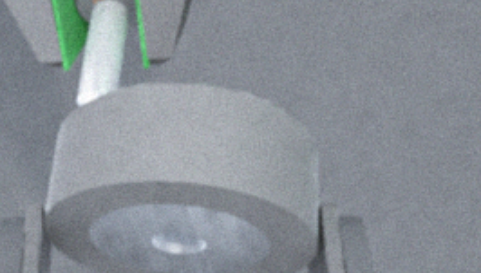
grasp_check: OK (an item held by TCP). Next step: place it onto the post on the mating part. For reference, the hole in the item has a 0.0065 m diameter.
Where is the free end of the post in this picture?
(95,108)

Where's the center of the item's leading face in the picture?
(186,151)

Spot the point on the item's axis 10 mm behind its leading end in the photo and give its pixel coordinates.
(180,223)

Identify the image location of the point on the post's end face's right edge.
(109,110)

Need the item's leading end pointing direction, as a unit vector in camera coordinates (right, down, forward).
[0.10, -0.90, 0.43]

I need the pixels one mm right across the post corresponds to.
7.0

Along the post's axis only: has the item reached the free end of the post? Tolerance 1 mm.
No

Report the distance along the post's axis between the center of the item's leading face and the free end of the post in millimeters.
12 mm

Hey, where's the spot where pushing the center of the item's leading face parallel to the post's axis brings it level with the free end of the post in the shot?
(194,75)

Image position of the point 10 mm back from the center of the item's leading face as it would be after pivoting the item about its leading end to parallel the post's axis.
(179,222)

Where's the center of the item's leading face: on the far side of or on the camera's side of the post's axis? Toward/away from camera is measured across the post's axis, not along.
Camera's side

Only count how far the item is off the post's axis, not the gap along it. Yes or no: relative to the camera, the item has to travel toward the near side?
No

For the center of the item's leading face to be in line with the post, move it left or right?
Left
